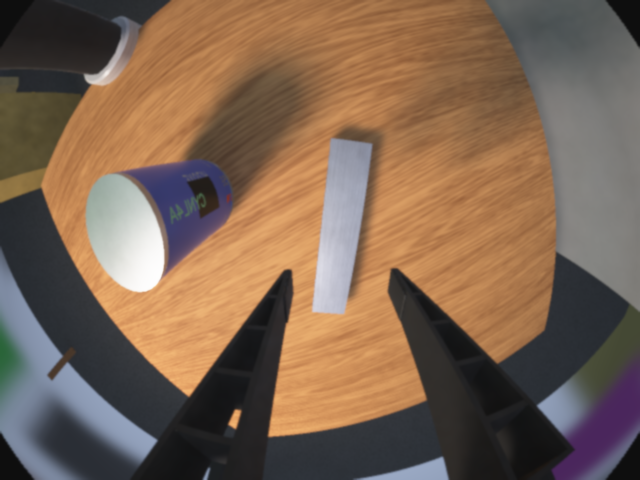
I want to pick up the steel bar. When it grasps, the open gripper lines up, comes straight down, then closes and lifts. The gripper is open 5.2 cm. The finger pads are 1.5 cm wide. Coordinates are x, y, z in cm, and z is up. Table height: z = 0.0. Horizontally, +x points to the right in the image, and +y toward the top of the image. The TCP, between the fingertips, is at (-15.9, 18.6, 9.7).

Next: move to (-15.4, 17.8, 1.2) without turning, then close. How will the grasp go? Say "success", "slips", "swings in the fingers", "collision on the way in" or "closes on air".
success

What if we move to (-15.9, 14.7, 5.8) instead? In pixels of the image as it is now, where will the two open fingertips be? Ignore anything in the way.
(301, 299) and (369, 298)

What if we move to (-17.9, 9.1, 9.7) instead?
(276, 381) and (342, 382)

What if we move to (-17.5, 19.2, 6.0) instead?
(275, 245) and (353, 244)
